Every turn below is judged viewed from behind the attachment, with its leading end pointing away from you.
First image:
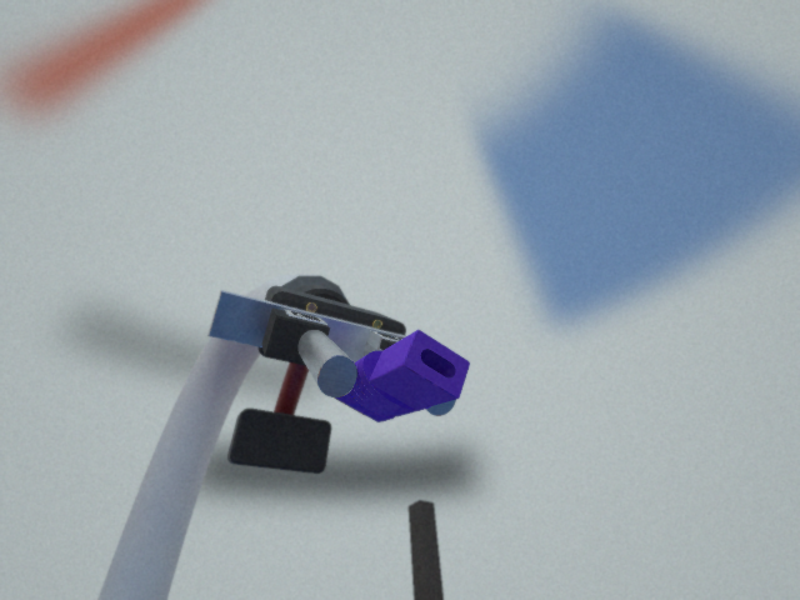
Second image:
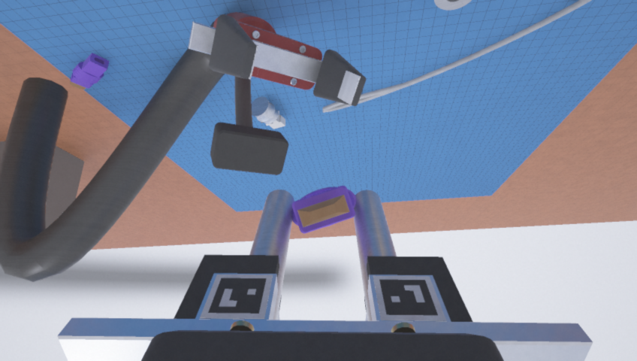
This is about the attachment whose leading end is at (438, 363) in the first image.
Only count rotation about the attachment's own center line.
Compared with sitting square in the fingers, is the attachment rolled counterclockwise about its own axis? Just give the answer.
yes
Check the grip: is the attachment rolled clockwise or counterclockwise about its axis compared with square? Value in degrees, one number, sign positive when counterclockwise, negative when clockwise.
+19
